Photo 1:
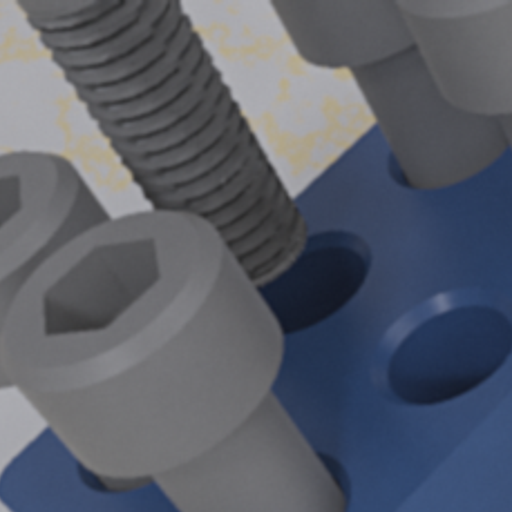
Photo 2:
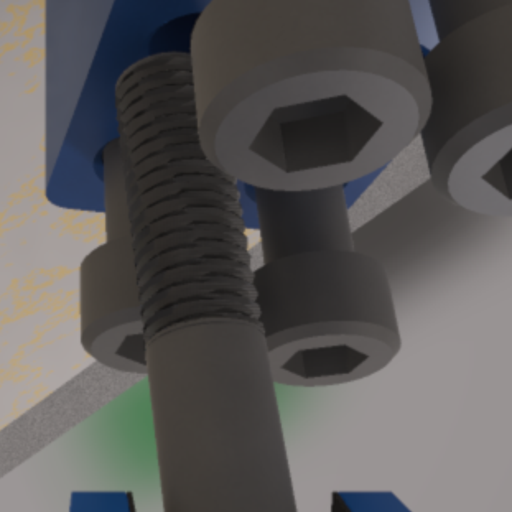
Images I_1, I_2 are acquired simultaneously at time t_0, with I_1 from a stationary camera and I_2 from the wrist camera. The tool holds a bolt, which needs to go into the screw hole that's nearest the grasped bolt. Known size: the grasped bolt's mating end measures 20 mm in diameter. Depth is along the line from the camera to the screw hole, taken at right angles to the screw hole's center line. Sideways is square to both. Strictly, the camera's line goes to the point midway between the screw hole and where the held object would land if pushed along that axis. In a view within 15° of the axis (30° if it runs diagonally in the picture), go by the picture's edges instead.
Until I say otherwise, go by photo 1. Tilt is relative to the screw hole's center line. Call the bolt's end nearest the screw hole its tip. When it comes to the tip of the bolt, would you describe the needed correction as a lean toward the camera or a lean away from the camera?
Toward
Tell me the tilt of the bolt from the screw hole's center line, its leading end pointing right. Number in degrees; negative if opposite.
-1
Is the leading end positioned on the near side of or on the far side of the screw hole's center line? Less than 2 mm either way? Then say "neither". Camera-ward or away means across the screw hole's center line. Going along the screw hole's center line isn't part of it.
Far side
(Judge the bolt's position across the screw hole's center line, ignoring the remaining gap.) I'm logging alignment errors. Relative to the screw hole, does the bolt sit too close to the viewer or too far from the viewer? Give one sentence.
It sits too far from the viewer.
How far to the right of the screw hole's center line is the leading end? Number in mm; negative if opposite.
-4.3
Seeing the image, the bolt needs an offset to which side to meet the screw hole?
The right
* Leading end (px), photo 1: [253, 252]
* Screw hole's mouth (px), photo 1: [304, 281]
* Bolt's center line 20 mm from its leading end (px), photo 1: [195, 158]
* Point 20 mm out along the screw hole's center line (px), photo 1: [244, 187]
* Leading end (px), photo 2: [165, 84]
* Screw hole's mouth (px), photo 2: [200, 56]
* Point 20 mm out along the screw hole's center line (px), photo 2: [209, 141]
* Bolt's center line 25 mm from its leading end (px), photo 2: [182, 196]
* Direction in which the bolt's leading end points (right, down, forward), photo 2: [-0.06, -0.88, 0.47]
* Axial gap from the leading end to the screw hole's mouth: 6.1 mm
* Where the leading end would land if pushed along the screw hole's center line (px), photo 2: [163, 59]
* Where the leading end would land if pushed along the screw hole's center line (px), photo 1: [271, 279]
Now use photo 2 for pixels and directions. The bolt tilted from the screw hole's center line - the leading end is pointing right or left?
Left
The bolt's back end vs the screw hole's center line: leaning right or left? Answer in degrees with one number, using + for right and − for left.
3
